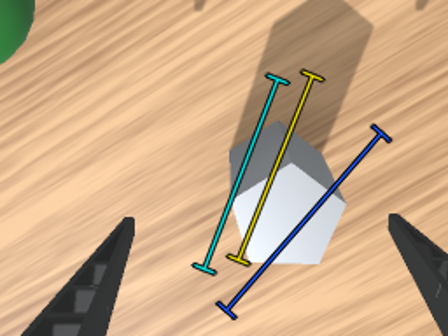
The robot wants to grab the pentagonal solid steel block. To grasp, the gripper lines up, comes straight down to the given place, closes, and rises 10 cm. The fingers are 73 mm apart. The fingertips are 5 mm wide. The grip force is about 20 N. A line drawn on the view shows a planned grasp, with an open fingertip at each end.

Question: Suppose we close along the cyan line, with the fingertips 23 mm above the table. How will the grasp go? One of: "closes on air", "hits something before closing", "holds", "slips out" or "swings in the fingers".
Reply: slips out
